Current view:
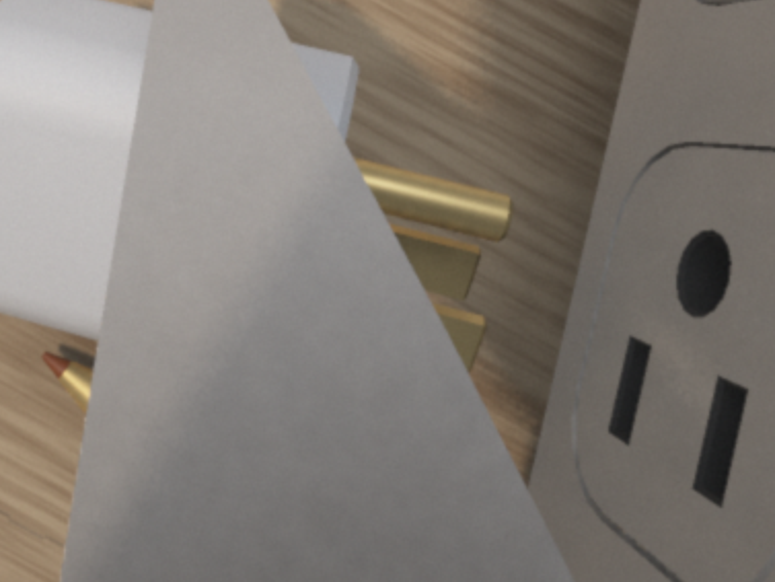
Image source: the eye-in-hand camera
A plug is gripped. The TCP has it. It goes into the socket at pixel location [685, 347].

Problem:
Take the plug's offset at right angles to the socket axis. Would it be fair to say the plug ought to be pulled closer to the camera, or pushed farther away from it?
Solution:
pulled
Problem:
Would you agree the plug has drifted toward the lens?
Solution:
No
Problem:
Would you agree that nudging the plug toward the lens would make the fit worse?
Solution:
No
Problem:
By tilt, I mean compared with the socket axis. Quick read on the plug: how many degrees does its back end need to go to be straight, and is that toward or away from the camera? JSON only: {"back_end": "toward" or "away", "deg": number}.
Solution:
{"back_end": "toward", "deg": 11}
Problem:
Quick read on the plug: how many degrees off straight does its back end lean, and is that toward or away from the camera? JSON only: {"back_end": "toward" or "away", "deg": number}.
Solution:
{"back_end": "away", "deg": 11}
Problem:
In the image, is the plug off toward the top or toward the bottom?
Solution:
Top
